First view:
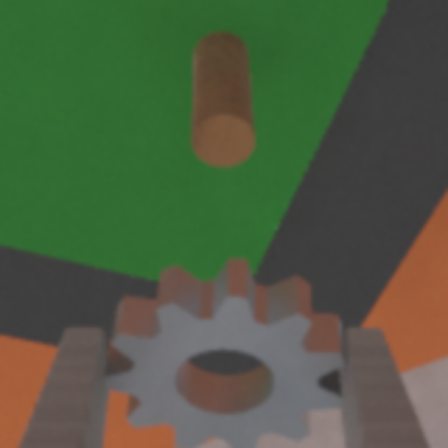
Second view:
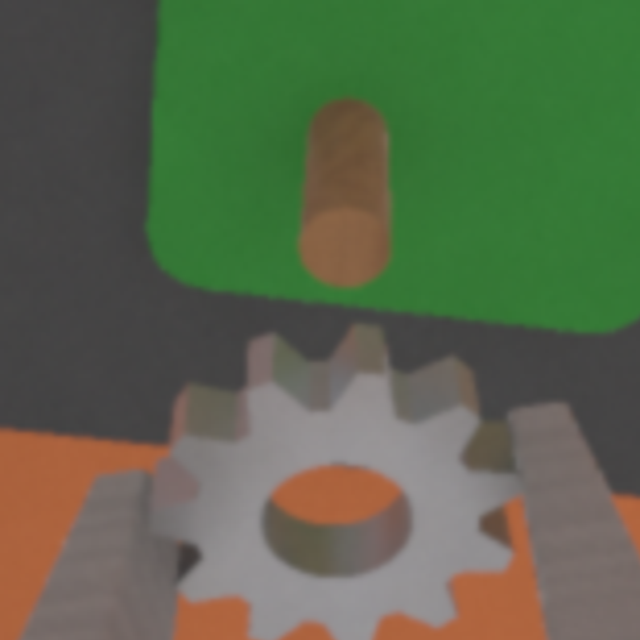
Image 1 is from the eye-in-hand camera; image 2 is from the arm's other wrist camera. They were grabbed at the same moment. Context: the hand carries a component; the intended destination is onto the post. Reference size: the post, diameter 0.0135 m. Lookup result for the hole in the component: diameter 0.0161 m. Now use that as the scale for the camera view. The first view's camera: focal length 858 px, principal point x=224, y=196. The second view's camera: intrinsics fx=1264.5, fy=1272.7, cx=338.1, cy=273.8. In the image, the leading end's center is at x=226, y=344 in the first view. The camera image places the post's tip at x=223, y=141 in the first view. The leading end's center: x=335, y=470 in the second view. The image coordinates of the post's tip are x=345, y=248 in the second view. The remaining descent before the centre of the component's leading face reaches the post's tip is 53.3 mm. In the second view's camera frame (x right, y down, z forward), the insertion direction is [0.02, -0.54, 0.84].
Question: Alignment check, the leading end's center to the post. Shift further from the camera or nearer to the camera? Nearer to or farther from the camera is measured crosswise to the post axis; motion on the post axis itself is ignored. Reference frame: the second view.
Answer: further
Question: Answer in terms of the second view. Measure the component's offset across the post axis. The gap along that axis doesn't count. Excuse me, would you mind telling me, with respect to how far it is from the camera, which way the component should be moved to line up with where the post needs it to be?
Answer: Farther from the camera
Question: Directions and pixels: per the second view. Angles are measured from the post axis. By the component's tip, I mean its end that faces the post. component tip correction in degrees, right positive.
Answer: 3
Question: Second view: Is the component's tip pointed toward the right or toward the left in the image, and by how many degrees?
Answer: Toward the left, 3°
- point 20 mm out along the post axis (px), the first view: x=225, y=199
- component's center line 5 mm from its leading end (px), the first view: x=225, y=367
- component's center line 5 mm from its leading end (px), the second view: x=336, y=501
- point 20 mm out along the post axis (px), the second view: x=343, y=327
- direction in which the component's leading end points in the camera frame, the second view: [-0.03, -0.54, 0.84]
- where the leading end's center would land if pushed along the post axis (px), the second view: x=341, y=222
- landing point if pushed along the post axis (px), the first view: x=221, y=158
